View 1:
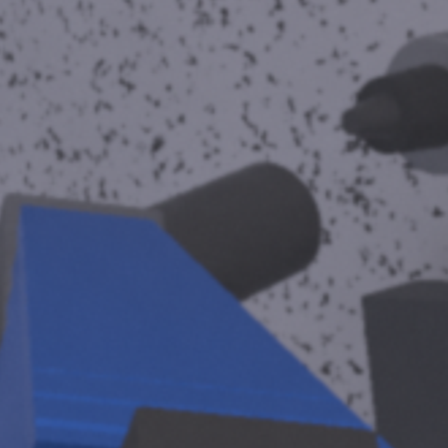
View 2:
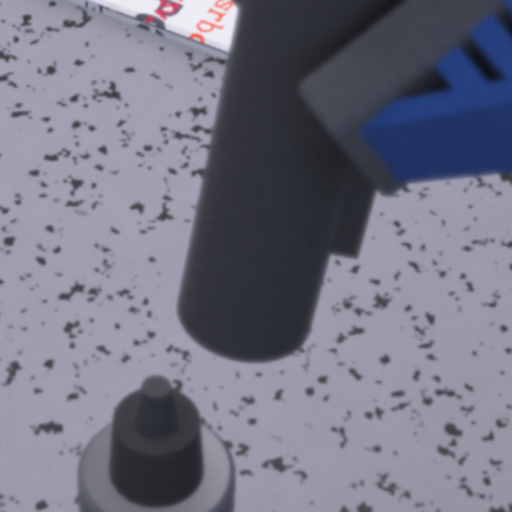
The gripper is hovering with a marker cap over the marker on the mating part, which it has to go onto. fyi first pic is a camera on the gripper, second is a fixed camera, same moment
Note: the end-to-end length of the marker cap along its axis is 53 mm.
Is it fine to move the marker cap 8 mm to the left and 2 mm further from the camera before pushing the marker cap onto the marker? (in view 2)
No. Tilt the marker cap's back end 8° to the left and 5° nearer to the camera, pivoting on its leading end. Then make that move, and push it straight on.
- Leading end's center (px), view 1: (275, 218)
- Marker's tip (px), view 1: (350, 122)
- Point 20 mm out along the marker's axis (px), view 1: (211, 150)
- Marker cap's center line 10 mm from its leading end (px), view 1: (212, 247)
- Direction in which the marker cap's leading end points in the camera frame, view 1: [0.73, -0.31, 0.60]
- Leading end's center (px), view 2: (243, 316)
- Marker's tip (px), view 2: (156, 386)
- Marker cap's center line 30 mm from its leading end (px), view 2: (304, 57)
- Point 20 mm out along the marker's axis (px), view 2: (156, 244)
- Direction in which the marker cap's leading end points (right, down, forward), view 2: [-0.15, 0.72, 0.68]
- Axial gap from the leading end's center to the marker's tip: 13 mm
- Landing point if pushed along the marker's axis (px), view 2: (239, 404)
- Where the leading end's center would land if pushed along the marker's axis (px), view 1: (359, 198)
